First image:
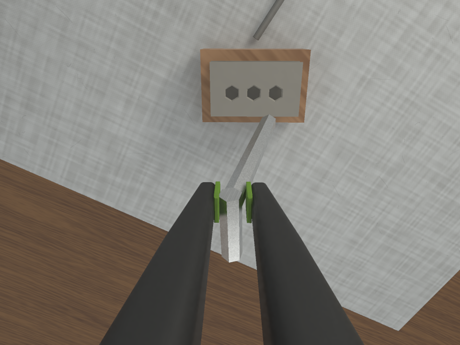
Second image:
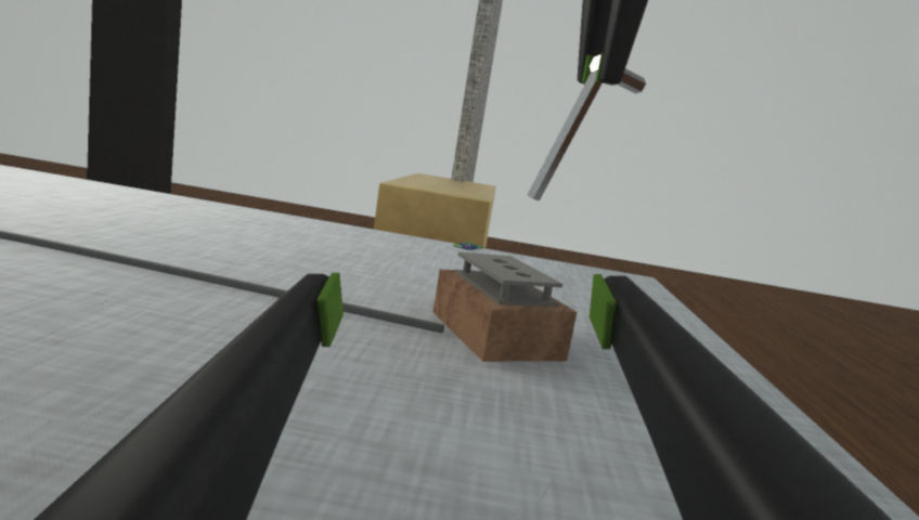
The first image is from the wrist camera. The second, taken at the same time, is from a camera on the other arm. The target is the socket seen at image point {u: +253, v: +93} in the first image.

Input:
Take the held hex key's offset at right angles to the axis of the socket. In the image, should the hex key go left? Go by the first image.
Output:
Yes
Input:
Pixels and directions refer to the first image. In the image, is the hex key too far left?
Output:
No
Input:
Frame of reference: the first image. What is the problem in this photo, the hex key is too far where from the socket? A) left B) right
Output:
B
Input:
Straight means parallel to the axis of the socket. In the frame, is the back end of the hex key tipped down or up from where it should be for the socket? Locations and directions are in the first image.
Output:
down
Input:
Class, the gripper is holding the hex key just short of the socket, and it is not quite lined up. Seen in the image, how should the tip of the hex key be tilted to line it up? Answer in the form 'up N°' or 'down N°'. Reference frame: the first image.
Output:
down 10°
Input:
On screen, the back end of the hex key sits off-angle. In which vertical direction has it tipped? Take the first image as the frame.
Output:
Down
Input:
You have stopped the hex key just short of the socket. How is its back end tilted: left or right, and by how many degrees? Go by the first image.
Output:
Left, 16°
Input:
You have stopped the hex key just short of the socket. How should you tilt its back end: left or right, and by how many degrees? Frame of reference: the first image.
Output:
Right, 16°
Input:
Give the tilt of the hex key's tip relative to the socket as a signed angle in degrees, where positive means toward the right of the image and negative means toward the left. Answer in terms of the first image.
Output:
+16°
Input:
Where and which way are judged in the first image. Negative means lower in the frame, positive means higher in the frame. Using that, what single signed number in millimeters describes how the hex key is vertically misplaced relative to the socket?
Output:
-10.3 mm
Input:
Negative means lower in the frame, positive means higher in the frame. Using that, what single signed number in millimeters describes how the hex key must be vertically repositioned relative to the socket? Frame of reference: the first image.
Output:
+10.3 mm
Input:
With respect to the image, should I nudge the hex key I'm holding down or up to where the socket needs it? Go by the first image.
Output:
up
